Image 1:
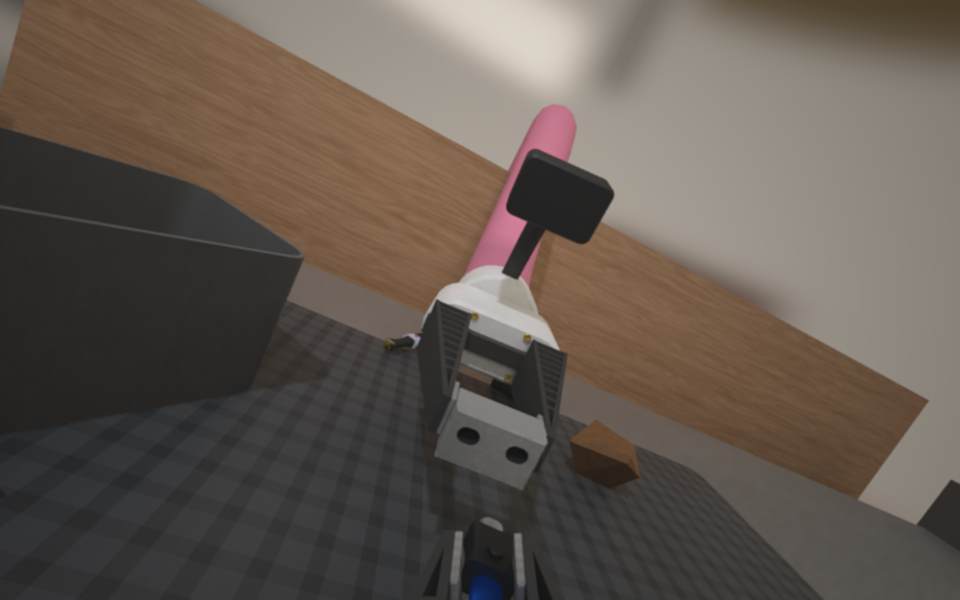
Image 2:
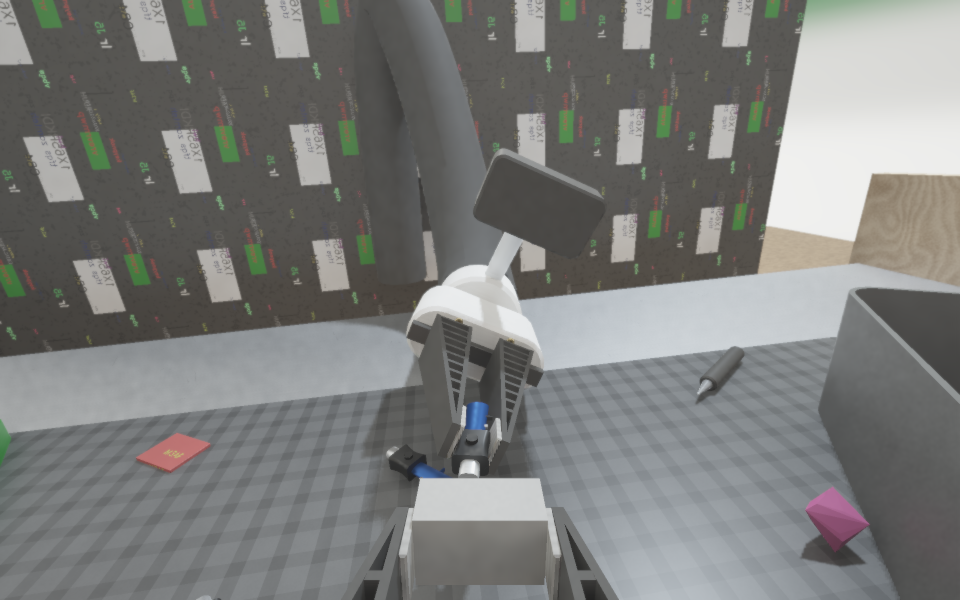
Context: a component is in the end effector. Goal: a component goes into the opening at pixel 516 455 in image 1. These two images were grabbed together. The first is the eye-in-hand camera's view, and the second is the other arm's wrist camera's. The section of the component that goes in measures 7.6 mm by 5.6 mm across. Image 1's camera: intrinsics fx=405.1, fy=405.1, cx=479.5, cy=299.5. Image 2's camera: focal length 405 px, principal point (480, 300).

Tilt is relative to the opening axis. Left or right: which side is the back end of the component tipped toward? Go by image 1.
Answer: Left
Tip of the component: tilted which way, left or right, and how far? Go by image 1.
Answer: 2° to the right
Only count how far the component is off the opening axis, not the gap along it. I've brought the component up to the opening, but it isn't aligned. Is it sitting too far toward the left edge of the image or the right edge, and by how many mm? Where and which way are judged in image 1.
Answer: The left edge, 10 mm
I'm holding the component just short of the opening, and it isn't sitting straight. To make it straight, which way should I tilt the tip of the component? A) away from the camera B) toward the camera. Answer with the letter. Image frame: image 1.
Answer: B
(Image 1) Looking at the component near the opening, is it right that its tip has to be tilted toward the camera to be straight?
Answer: Yes
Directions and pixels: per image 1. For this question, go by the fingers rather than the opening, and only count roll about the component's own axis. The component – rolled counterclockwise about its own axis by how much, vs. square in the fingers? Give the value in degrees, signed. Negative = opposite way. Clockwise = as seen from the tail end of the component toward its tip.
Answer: -23
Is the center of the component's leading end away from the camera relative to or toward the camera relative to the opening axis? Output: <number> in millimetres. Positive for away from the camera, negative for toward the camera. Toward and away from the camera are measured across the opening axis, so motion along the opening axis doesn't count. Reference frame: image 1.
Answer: 9
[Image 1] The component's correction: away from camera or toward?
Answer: Toward the camera.
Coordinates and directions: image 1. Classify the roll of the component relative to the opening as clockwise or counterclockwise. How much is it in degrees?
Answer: Clockwise, 1 degree
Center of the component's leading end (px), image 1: (490, 526)
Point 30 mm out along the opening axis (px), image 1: (523, 519)
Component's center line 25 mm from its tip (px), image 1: (486, 597)
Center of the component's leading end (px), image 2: (468, 479)
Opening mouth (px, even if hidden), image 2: (449, 499)
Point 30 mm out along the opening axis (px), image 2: (455, 438)
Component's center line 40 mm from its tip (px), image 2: (477, 411)
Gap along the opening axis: 23 mm
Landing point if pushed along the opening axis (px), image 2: (466, 531)
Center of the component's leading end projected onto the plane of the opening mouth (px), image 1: (490, 477)
